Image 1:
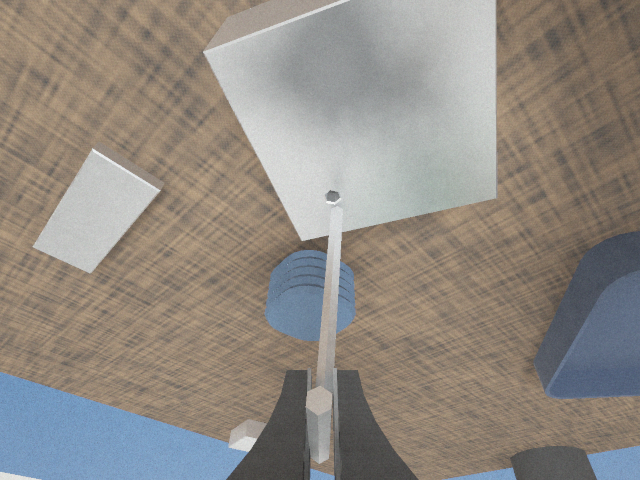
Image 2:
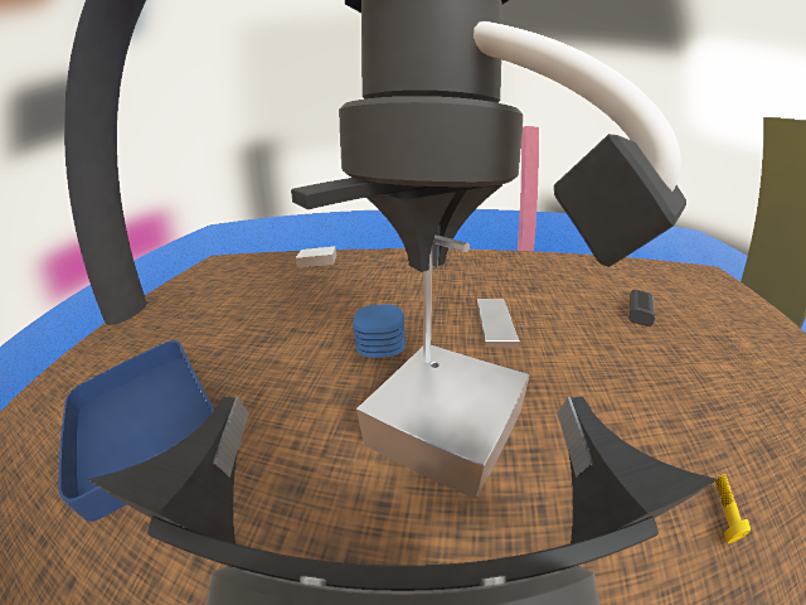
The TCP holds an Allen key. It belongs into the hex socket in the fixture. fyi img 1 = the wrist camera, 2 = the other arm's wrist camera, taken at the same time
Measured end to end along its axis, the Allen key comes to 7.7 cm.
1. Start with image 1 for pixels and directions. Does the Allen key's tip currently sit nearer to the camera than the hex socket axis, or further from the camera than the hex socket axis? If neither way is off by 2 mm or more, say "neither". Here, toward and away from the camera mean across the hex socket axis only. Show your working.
Image 1: tip at [337, 210], hex socket at [332, 197]
Image 2: tip at [426, 361], hex socket at [435, 364]
Let g be the gap along the axis, d the offset away from image 1's camera, and s the offset to the right in image 1
s ≈ 1.6 mm
In image 1 it looks 4.6 mm out along the axis: 0.62 g + 0.78 d - 0.01 s = 4.6
In image 2 it looks -5.1 mm across the axis (right is positive): -0.7 d - 0.72 s = -5.1
Solving: g = 0.3 mm, d = 5.6 mm
Final answer: Further

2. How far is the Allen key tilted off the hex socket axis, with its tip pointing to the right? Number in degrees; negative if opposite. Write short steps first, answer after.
Tip at [337, 210]
50 mm back along its center line: [327, 341]
If it were straight, that would be at [337, 339]
The difference has a component of 10.2 px to the left
At about 3.96 px/mm, that's 10.2 / 3.96 = 2.6 mm
Its rear end leans asin(2.6 / 50) = 3° that way, so its tip points to the right
Final answer: 3

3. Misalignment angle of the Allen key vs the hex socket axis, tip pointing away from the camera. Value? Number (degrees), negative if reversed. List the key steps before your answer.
If it were straight, the Allen key would be seen about 40° from end-on
It's seen about 41° from end-on
Its rear end leans 41 - 40 = 1° further from the camera, so its tip points nearer to the camera
Final answer: -1

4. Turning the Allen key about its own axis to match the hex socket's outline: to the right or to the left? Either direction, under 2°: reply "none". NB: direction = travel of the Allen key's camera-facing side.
Left

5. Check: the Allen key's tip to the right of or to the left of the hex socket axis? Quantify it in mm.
Right, 1.6 mm

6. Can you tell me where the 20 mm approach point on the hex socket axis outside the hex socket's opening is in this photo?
[332, 239]

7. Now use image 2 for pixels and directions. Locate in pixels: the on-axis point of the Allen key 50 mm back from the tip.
[427, 283]

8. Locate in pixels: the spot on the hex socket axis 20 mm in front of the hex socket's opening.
[435, 336]

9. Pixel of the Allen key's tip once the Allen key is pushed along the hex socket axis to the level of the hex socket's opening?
[426, 361]

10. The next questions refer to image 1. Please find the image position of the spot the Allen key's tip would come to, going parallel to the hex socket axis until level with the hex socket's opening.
[337, 210]
